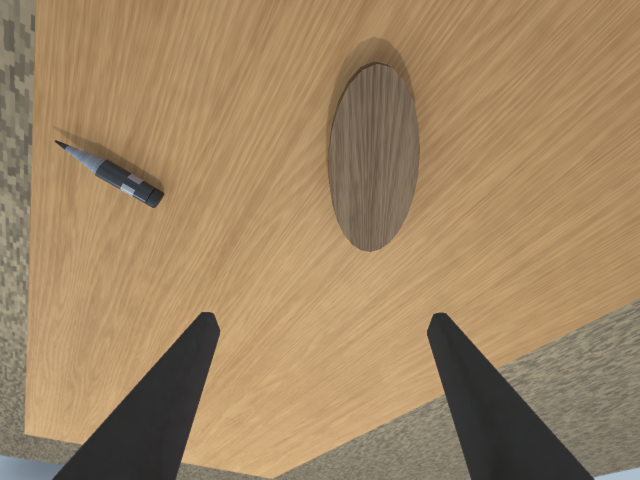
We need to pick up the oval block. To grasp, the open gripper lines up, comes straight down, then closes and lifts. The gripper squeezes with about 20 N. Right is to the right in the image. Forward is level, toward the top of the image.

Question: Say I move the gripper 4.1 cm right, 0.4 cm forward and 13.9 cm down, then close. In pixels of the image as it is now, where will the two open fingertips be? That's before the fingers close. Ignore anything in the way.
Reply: (312, 181) and (430, 181)

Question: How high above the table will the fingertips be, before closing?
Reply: 2.1 cm

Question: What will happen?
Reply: The fingers miss it, and close on air.

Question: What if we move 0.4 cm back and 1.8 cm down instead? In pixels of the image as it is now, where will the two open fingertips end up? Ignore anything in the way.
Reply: (228, 297) and (418, 298)
